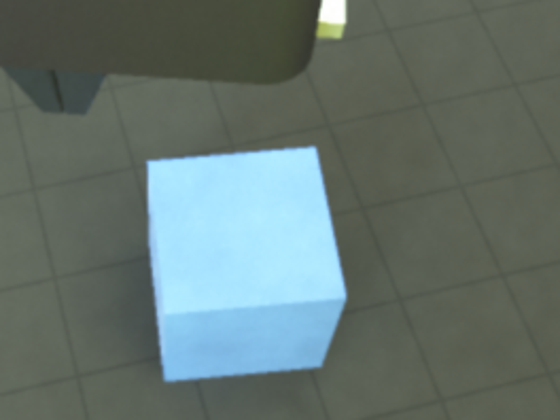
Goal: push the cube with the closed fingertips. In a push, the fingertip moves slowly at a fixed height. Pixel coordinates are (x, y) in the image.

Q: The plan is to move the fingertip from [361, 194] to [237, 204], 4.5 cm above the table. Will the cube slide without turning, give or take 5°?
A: No

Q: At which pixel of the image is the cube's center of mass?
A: [237, 268]

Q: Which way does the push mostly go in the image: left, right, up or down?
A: left
